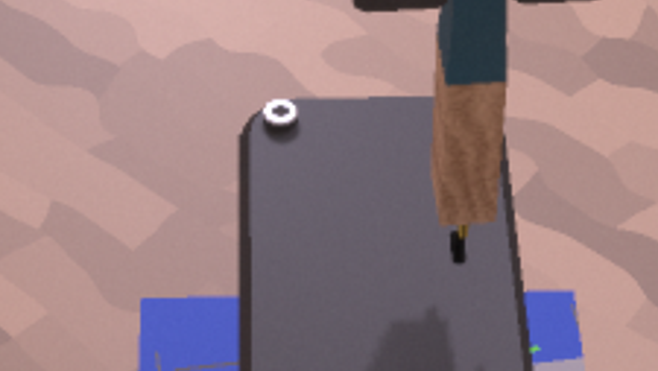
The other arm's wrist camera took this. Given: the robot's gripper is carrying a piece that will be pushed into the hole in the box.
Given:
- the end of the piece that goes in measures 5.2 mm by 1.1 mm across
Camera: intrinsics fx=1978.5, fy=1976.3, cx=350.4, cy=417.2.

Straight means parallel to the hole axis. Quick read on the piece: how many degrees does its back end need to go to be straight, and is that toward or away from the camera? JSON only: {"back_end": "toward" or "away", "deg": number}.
{"back_end": "away", "deg": 2}
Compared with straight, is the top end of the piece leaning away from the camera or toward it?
Toward
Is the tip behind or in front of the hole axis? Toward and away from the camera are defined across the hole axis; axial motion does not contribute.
in front
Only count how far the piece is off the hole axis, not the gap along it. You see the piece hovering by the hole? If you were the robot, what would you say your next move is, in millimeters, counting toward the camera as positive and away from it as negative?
-5 mm
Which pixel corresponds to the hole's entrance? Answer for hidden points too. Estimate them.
[457, 247]
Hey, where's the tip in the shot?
[461, 223]
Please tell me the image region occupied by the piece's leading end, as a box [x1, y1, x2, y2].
[454, 207, 468, 239]
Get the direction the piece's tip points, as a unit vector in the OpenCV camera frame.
[0.00, 0.60, 0.80]
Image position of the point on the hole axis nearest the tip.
[462, 196]
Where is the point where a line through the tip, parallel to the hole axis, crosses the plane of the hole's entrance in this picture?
[457, 274]
